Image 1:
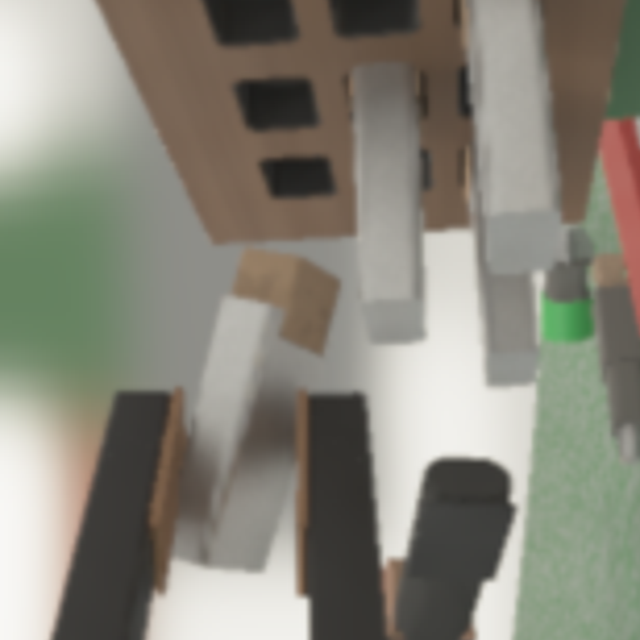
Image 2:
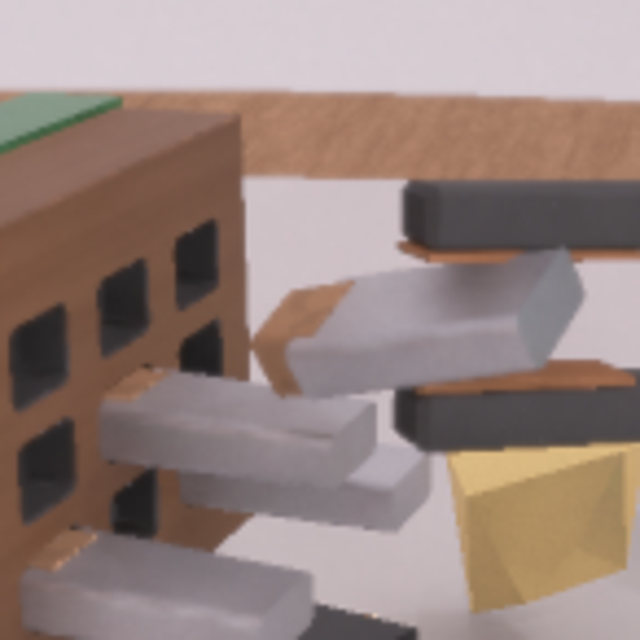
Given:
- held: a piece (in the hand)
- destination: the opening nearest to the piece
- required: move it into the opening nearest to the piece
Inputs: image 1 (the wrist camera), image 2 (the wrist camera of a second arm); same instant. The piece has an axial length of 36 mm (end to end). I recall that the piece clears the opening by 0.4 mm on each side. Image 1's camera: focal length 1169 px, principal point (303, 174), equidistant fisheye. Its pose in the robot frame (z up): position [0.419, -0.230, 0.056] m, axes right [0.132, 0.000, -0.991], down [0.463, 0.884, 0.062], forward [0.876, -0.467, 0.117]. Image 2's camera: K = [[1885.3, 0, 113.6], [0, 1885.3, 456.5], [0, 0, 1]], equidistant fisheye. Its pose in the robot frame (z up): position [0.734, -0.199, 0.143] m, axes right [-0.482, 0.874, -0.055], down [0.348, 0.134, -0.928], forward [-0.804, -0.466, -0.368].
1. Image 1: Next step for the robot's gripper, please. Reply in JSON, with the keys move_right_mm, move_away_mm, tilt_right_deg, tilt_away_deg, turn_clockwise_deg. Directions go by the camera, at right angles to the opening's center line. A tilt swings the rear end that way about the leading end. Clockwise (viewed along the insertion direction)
{"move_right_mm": -2.1, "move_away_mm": -0.5, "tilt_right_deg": 14, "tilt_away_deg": -14, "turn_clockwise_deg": 18}
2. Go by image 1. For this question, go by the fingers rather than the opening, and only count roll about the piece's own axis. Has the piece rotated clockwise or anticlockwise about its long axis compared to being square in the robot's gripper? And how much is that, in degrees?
Anticlockwise, 28°
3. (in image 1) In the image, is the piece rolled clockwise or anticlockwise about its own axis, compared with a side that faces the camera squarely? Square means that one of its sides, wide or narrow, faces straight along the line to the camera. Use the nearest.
Anticlockwise
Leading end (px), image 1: (293, 264)
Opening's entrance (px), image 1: (277, 105)
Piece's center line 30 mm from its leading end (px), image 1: (227, 511)
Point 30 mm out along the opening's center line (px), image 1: (275, 330)
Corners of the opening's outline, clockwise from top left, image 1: (232, 82), (307, 76), (320, 126), (249, 131)
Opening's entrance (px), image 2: (124, 307)
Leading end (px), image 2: (284, 344)
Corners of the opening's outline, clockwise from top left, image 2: (97, 284), (146, 257), (149, 328), (102, 358)
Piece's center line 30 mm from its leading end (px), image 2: (501, 314)
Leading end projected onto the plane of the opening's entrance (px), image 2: (122, 325)
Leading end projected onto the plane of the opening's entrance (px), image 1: (294, 107)
